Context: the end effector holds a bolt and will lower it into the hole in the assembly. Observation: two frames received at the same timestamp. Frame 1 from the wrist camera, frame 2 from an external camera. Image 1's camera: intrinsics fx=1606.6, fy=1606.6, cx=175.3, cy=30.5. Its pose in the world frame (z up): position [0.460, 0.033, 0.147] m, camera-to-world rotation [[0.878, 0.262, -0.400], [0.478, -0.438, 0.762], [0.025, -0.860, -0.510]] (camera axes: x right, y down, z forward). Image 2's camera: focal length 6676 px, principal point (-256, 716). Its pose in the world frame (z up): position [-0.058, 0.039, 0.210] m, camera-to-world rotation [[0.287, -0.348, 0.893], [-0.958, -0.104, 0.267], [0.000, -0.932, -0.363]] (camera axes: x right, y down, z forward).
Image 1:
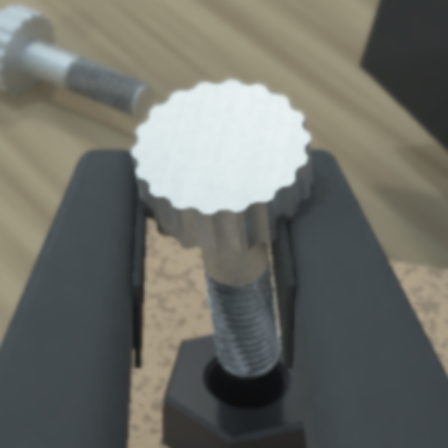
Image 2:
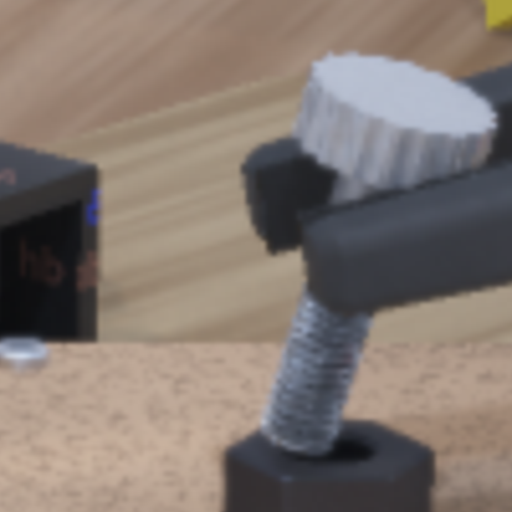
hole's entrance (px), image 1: (246, 378)
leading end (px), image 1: (249, 351)
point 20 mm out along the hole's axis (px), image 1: (257, 202)
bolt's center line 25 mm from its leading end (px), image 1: (224, 174)
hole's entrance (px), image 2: (329, 446)
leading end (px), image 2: (295, 436)
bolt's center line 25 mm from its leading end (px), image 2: (390, 138)
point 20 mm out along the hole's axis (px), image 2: (337, 194)
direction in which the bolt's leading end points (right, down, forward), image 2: [-0.25, 0.87, 0.43]
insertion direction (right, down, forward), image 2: [0.00, 0.93, 0.36]
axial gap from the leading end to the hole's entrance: 0.9 mm
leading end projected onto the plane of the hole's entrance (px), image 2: (295, 447)
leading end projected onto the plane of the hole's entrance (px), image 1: (248, 358)
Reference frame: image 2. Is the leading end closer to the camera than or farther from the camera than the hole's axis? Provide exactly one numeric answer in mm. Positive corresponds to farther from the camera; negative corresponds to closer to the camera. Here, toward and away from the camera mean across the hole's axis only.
-0.5
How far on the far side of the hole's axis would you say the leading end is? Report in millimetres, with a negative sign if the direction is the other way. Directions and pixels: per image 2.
-0.5
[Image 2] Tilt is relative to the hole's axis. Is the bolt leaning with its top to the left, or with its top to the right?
Top to the right
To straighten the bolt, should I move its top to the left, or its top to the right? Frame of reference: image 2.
Top to the left
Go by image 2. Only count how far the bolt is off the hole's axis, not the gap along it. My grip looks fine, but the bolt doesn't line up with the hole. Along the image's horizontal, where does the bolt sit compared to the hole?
To the left of it.
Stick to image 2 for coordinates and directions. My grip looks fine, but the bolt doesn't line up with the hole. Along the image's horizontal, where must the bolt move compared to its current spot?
To the right of it.
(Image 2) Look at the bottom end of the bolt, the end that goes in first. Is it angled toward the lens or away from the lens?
away
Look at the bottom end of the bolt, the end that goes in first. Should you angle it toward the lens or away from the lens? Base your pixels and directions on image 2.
toward
